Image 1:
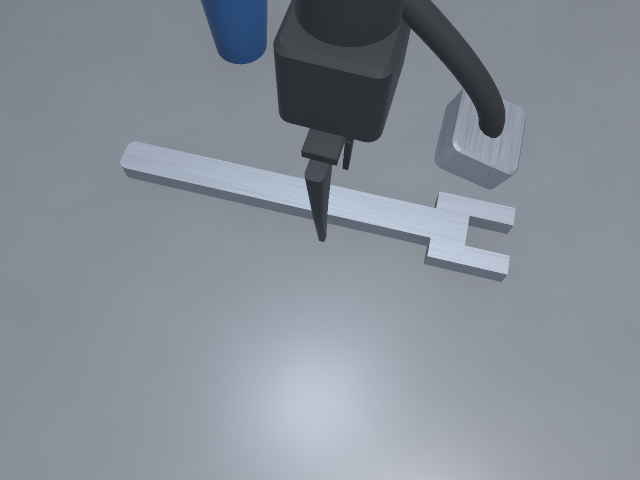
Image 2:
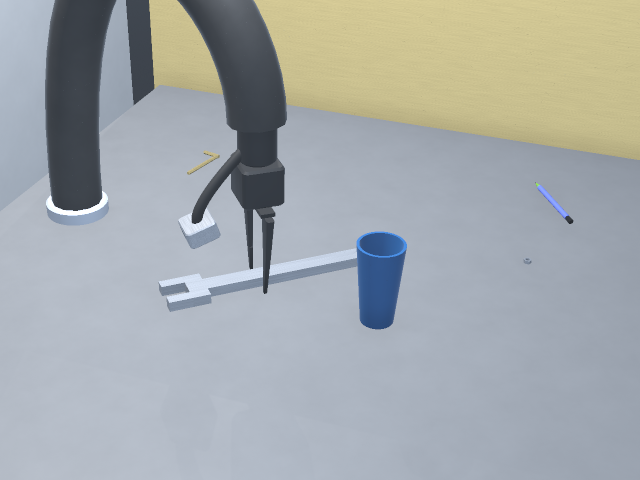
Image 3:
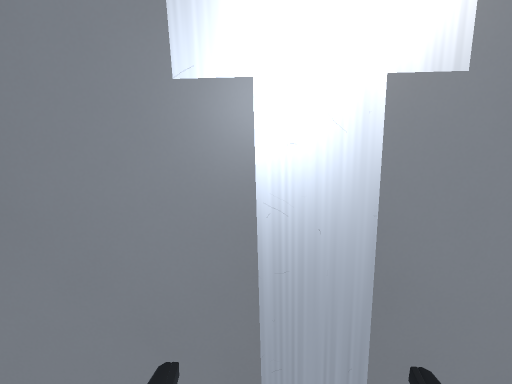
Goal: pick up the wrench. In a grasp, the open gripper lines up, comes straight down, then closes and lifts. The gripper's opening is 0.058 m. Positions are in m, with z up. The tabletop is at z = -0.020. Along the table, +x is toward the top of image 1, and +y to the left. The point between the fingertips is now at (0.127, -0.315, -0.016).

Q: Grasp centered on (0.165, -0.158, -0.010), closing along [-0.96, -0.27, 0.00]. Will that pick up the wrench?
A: No.
